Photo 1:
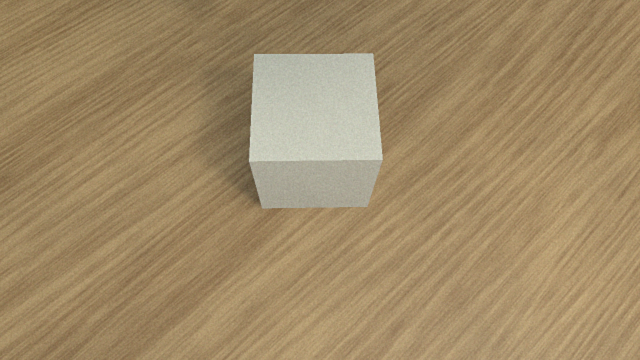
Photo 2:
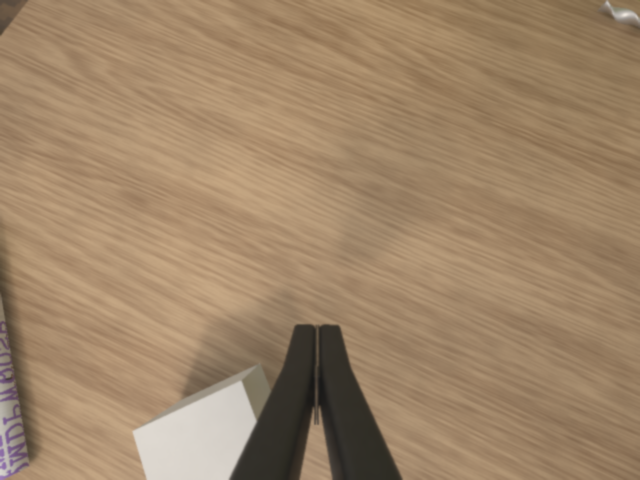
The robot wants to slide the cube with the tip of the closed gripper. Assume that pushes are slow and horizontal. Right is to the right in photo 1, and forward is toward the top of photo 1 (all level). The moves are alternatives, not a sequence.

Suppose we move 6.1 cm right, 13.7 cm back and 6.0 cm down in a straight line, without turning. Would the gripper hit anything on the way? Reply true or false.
true

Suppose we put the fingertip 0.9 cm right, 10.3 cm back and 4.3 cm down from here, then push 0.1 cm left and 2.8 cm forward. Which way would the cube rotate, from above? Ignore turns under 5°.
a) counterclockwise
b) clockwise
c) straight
b

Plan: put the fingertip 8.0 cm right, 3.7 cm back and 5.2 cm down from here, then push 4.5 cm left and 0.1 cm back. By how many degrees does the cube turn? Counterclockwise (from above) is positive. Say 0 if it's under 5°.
28
